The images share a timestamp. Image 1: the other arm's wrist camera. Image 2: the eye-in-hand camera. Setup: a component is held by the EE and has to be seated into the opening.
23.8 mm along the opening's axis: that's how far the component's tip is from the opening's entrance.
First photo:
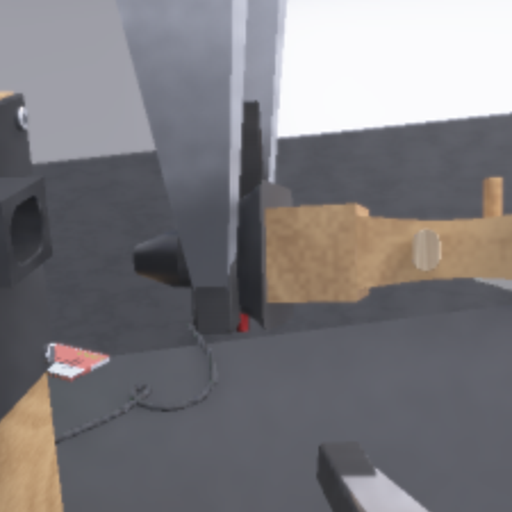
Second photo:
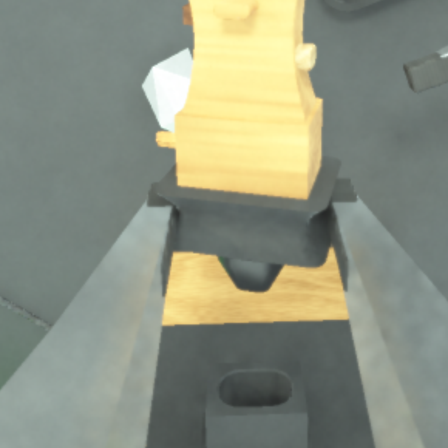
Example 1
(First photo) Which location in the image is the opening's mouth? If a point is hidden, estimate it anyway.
(28, 230)

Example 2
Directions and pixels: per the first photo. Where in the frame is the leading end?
(139, 259)

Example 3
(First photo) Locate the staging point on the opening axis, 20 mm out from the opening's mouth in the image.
(119, 230)

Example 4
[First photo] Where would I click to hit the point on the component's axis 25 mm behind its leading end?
(261, 255)

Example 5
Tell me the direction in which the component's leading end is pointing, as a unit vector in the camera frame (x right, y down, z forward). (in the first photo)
[-0.95, 0.01, 0.32]

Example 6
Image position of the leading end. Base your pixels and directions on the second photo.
(253, 284)

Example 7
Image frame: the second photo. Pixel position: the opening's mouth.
(255, 387)

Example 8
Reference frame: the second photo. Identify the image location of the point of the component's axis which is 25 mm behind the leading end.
(251, 188)

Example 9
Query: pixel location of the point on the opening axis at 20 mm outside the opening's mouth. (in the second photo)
(254, 314)

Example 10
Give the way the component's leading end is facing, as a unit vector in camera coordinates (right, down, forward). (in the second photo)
[0.01, 0.94, 0.34]

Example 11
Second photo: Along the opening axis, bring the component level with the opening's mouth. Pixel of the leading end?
(254, 369)

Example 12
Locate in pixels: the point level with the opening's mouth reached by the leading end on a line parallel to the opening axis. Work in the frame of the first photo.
(32, 259)

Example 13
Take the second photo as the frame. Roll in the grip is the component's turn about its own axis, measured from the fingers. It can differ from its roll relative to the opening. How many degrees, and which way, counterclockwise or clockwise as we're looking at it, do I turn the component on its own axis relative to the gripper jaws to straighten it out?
16 degrees counterclockwise

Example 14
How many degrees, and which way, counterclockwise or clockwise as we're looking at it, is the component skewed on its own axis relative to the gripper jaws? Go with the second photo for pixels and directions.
16 degrees clockwise

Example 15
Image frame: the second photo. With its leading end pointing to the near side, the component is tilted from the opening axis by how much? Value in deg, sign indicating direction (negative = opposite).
-2

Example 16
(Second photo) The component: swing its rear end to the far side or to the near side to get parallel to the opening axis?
Far side

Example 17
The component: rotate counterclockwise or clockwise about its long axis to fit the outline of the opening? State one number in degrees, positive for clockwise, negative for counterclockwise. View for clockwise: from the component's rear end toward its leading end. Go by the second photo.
-16

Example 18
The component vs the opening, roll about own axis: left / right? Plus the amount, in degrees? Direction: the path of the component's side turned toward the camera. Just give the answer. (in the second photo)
16° left

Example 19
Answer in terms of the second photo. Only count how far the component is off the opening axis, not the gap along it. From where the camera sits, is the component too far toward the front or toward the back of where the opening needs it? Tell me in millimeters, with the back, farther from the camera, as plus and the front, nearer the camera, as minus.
+6.2 mm

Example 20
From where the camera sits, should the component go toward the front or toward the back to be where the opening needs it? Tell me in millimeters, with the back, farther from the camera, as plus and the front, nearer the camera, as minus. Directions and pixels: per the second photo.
-6.2 mm
